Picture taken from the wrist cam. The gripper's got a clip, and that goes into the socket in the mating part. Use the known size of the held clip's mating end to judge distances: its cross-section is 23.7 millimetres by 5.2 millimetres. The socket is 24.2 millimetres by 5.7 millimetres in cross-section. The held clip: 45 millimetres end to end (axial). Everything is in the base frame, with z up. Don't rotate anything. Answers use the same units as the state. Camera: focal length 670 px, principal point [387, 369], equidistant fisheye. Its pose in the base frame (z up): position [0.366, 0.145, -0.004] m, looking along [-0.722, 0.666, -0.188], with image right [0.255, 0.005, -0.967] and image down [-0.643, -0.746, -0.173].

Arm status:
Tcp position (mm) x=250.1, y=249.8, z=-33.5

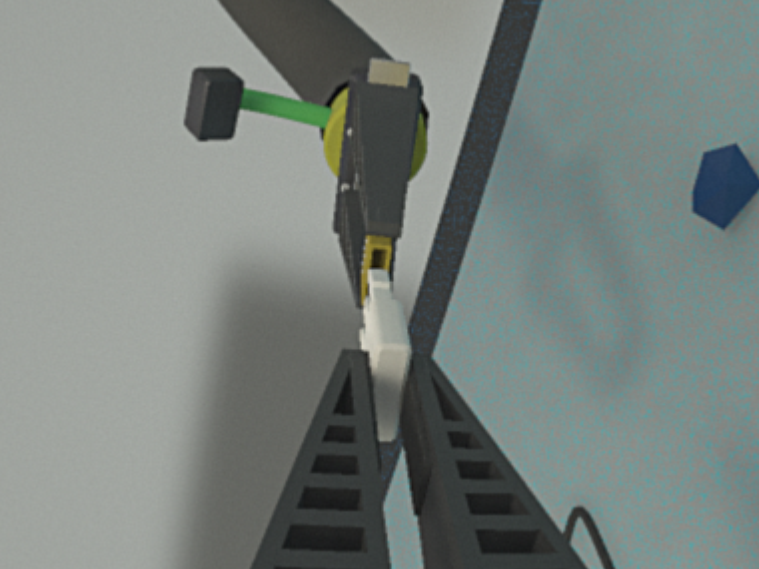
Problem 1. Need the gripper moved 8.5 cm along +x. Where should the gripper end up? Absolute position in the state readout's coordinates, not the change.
x=335.1, y=249.8, z=-33.5

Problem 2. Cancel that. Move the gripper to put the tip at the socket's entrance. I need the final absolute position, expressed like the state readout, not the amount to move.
x=210.7, y=309.5, z=-43.1
